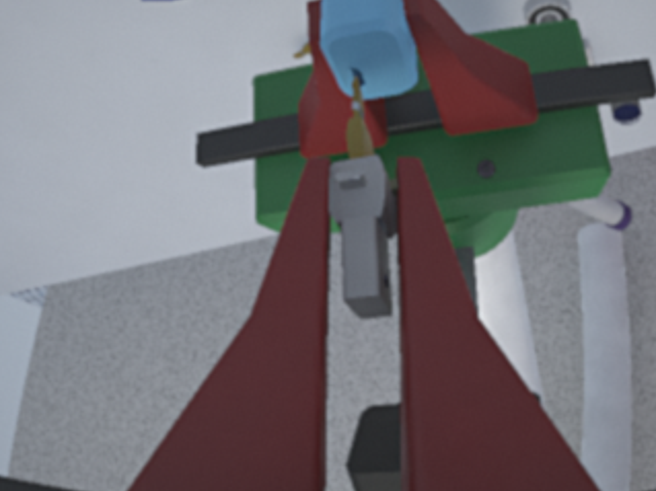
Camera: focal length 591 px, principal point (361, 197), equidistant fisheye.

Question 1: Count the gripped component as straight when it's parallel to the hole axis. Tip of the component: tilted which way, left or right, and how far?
2.0° to the left
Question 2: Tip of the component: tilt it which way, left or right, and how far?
2.0° to the right
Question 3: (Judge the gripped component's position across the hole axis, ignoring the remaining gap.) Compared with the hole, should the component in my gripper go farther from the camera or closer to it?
It should go farther from the camera.
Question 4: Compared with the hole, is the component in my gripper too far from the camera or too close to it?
It's too close to the camera.
